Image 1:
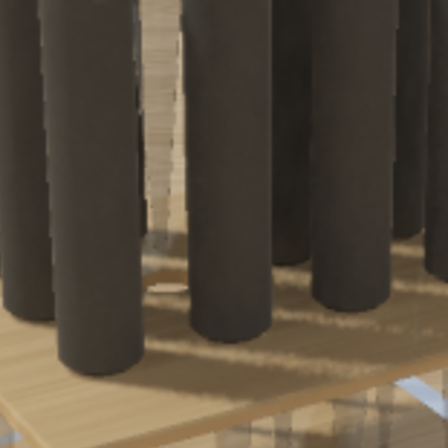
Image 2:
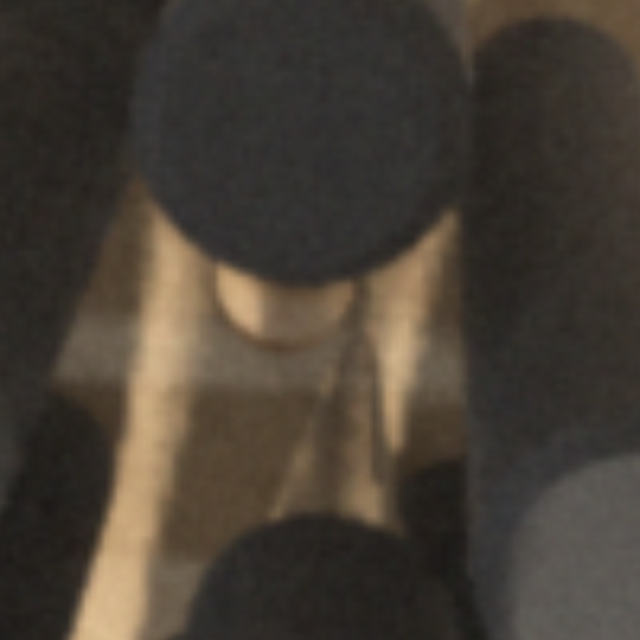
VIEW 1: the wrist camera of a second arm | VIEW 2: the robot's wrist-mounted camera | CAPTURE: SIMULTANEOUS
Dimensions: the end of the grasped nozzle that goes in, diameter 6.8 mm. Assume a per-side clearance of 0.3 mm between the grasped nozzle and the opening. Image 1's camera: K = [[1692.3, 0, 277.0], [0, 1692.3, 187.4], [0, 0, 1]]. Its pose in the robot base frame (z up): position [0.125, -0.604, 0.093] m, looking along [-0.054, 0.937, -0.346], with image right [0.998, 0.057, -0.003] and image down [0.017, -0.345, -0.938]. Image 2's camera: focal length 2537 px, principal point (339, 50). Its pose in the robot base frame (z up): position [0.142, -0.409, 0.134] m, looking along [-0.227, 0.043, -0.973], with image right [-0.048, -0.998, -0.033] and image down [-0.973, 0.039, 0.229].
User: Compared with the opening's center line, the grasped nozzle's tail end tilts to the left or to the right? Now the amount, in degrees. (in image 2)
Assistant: 1° left
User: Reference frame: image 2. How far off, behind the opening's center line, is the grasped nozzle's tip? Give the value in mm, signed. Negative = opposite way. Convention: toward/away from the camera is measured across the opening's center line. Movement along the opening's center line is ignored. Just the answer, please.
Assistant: -0.6
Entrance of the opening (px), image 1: (167, 281)
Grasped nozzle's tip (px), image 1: (160, 250)
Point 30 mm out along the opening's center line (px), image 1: (161, 61)
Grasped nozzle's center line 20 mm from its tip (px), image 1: (157, 100)
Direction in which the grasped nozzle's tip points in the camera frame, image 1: [0.00, 0.94, 0.33]
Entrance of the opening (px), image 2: (282, 289)
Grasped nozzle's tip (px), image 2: (361, 326)
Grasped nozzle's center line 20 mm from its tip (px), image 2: (342, 478)
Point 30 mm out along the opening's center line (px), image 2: (244, 515)
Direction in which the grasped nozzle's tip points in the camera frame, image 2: [0.05, -0.23, 0.97]
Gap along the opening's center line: 6.1 mm
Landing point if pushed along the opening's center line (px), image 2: (364, 288)
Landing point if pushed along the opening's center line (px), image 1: (162, 294)
